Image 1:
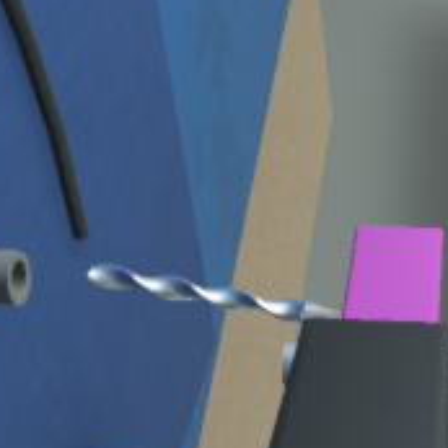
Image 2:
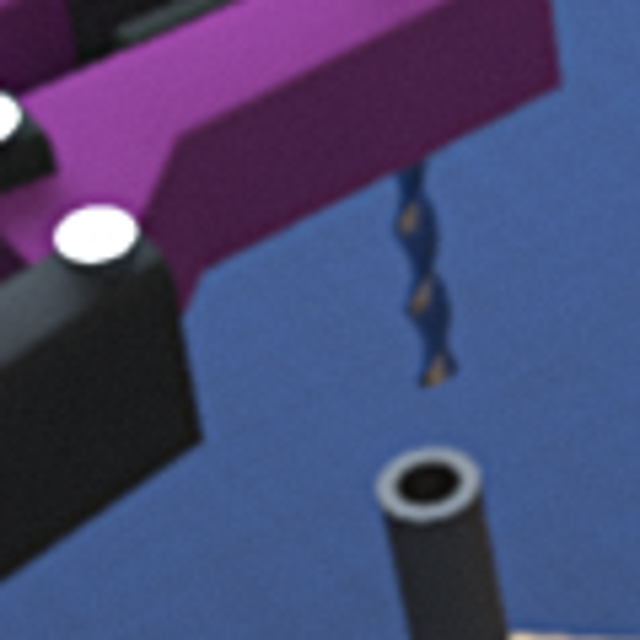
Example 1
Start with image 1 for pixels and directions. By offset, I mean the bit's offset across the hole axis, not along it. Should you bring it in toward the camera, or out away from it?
In toward the camera

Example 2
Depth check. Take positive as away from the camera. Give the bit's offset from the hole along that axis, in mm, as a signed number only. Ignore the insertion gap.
+2

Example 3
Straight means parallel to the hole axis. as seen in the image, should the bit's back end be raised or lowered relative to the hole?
it should be raised.

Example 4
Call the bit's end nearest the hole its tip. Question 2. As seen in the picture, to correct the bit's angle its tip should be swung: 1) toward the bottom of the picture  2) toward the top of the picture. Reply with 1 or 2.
1

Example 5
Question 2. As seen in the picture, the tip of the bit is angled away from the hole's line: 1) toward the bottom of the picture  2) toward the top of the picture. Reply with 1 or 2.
2

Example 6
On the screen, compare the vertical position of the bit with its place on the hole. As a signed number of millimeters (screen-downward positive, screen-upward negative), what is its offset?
-1 mm

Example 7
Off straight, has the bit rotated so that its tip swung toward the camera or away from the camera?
Toward the camera
